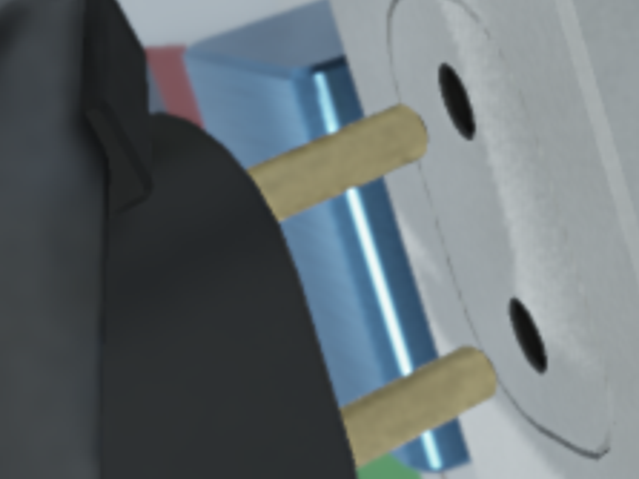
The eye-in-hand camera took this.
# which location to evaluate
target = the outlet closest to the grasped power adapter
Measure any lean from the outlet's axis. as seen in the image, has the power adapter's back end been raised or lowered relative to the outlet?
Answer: it's been lowered.
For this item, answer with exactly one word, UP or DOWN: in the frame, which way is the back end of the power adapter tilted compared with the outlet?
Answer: DOWN
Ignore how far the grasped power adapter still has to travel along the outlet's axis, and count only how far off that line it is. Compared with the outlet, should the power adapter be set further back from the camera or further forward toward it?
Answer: Further back
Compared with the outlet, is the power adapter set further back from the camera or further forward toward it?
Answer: Further forward
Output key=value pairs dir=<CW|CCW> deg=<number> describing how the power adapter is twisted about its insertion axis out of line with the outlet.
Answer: dir=CW deg=2.5
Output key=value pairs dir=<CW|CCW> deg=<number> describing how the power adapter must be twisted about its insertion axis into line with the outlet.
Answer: dir=CCW deg=2.5
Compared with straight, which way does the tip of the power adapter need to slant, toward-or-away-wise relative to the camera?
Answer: Toward the camera
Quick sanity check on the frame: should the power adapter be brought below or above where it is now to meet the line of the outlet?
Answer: Above
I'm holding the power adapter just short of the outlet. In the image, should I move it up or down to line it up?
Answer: up
